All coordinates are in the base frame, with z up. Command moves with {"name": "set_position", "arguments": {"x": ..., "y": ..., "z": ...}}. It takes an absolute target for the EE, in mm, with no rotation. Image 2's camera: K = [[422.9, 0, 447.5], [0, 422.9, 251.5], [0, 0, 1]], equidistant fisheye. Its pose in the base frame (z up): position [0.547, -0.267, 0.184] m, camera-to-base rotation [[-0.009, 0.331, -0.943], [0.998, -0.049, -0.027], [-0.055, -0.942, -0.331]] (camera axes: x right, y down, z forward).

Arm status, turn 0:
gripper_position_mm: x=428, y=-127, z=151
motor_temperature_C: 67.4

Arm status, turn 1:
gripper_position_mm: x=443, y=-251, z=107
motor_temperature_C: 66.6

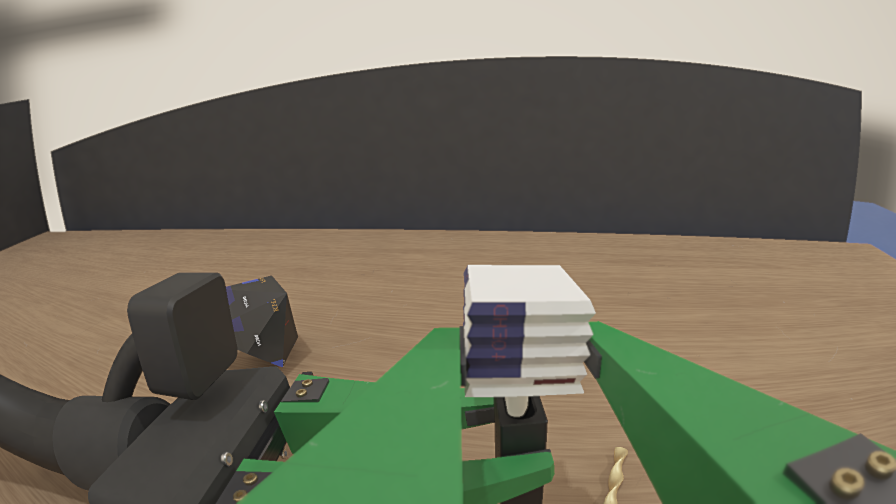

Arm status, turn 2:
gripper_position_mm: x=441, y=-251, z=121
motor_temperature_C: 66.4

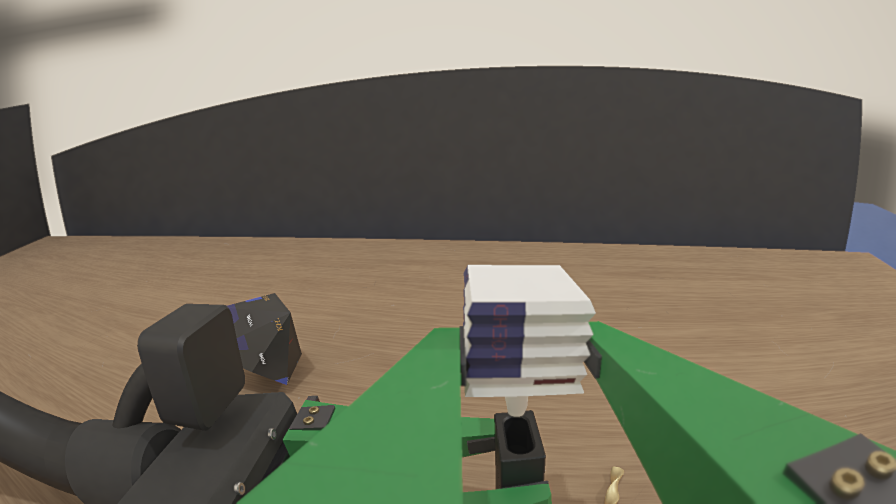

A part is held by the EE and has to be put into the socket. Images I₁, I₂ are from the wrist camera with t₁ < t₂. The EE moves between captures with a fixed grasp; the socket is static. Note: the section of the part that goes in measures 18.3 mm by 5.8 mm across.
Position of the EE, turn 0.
x=428, y=-127, z=151

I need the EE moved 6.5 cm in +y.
{"name": "set_position", "arguments": {"x": 441, "y": -186, "z": 121}}

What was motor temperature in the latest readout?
66.4 C
